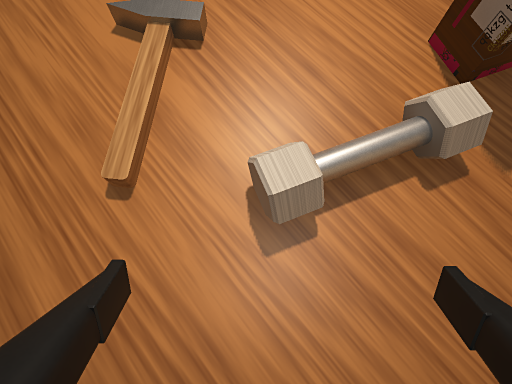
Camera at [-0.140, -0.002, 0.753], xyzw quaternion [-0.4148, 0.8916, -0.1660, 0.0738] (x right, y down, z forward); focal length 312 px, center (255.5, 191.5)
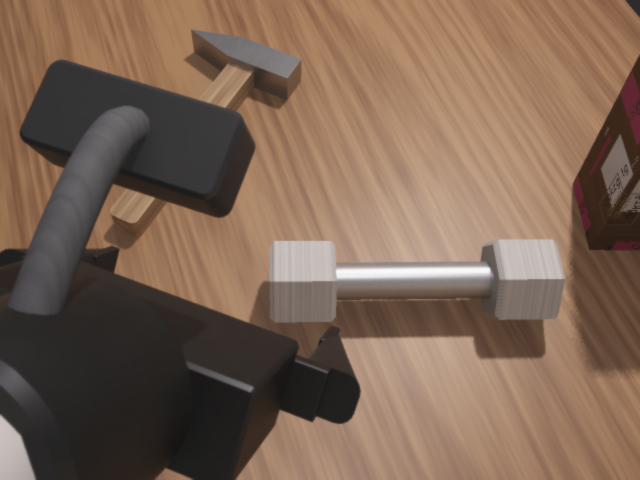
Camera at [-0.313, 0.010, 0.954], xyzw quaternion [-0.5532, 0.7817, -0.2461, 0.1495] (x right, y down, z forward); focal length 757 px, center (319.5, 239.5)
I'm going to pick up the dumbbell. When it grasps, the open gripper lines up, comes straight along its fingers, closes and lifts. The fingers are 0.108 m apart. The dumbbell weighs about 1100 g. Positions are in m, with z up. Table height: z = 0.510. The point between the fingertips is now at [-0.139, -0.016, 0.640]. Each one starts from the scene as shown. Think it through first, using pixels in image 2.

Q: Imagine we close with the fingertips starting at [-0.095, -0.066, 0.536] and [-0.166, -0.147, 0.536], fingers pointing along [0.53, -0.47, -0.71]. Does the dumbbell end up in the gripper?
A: Open fingertips: [288, 299] and [454, 359]
Their height above the table: 0.026 m
Way in: a finger hits the dumbbell at [277, 293].
Answer: No.

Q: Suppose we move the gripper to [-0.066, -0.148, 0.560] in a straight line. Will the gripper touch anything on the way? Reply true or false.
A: Path of the gripper's tip: [218, 300] to [394, 207]
Height above the table: 0.130 m to 0.050 m
Nothing is in the way.
Answer: false
